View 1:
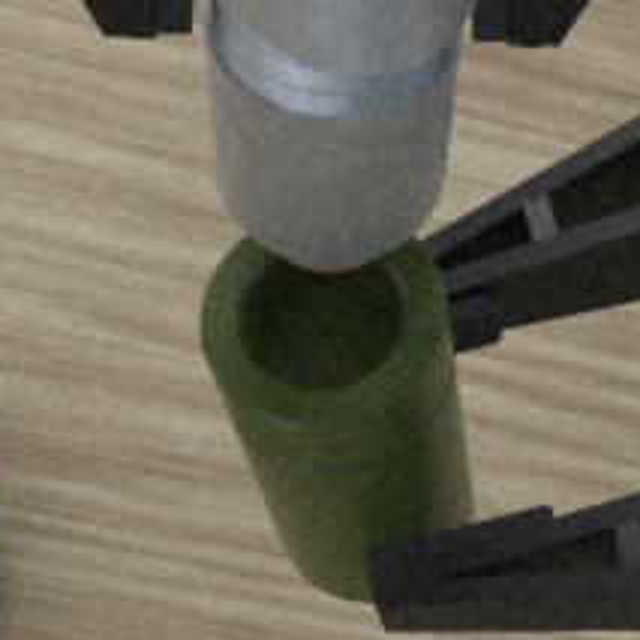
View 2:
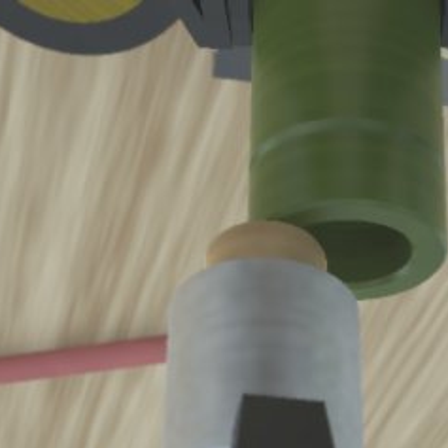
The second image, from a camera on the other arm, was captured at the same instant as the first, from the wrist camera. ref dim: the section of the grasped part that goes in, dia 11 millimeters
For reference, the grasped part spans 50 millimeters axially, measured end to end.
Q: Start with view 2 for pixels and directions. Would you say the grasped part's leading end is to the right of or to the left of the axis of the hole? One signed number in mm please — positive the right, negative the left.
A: -7.6
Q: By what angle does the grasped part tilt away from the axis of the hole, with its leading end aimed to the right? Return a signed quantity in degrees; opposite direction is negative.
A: -1
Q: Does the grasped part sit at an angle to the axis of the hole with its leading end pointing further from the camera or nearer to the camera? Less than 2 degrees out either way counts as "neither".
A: further
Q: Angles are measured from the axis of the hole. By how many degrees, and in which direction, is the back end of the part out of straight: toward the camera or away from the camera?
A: 8°, toward the camera
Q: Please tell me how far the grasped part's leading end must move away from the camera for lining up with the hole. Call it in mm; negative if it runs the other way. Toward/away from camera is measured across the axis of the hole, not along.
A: +2.1
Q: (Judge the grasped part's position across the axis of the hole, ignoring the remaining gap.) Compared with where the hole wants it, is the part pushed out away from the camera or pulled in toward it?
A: Pulled in
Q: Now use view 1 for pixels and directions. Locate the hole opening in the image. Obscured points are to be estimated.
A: (321, 312)
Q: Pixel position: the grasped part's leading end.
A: (329, 211)
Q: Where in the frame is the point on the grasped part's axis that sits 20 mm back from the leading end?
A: (332, 46)
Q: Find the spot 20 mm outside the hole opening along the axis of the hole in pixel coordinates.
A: (282, 165)
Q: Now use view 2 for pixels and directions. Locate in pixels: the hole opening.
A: (347, 256)
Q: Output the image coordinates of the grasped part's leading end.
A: (265, 256)
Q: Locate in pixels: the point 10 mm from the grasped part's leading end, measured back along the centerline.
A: (264, 348)
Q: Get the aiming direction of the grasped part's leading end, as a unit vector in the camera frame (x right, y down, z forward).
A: [-0.03, -0.89, 0.46]
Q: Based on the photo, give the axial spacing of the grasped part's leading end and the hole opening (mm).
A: 1.3 mm
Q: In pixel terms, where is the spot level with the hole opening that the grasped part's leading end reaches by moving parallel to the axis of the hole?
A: (266, 243)
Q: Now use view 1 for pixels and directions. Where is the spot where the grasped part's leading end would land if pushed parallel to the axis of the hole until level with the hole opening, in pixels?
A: (331, 220)
